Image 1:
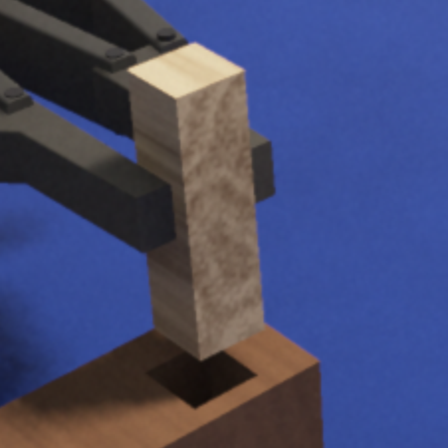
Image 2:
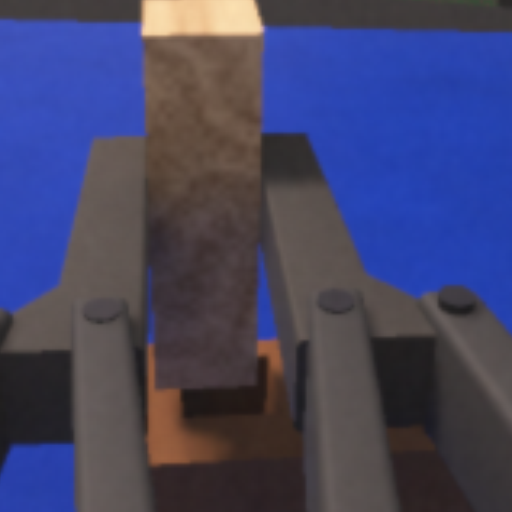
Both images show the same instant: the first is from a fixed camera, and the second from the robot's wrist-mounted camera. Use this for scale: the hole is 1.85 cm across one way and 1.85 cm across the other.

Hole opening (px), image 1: (201, 373)
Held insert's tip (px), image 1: (208, 328)
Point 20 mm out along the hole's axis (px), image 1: (196, 302)
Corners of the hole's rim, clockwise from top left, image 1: (144, 372), (207, 339), (258, 375), (194, 409)
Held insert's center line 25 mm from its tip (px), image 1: (200, 234)
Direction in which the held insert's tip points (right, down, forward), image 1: [0.05, 0.87, 0.48]
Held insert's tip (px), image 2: (203, 355)
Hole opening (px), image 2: (227, 384)
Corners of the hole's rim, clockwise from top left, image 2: (177, 359), (268, 355), (281, 412), (182, 417)
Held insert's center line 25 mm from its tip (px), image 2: (202, 240)
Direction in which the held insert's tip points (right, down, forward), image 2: [-0.01, 0.90, 0.43]
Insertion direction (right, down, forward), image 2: [-0.03, 0.93, 0.37]
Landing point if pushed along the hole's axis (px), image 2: (202, 394)
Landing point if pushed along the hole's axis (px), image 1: (211, 359)
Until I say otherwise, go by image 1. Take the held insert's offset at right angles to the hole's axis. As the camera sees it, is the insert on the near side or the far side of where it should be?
the far side
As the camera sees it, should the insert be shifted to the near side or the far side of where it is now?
the near side
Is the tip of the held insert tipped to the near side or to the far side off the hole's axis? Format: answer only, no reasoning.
Near side
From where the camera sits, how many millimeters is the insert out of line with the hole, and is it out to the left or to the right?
2.5 mm, to the right
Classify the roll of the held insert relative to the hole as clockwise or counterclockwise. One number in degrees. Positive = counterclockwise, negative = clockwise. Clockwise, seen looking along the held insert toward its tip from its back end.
-2
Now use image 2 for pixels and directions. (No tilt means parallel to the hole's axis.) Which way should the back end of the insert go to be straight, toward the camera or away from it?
Away from the camera, by 4°.
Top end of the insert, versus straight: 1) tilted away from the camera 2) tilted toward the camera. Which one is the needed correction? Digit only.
1
